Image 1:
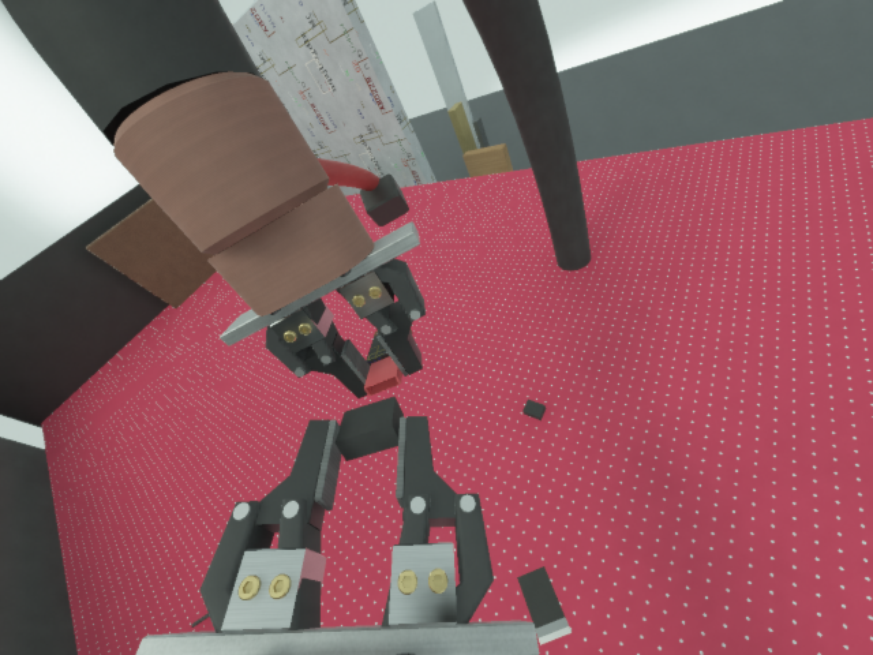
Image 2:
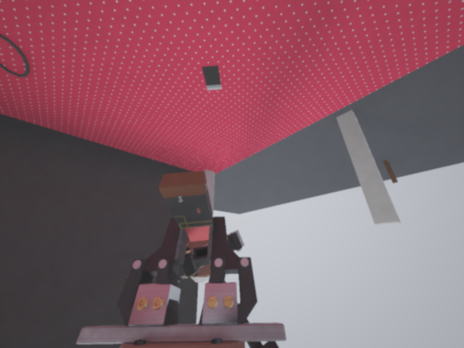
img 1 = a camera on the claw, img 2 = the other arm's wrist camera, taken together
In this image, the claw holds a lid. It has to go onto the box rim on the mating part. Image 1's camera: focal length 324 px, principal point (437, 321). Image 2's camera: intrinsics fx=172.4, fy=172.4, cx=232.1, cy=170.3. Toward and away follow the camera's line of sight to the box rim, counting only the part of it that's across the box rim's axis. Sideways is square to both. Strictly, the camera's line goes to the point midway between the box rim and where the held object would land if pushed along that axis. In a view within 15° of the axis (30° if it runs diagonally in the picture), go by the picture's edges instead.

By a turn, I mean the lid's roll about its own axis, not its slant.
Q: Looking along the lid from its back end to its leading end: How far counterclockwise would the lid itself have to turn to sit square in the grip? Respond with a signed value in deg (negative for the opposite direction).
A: -17
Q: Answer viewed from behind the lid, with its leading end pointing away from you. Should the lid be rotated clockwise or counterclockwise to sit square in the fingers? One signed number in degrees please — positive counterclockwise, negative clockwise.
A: -17
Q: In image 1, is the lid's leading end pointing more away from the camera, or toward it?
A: away
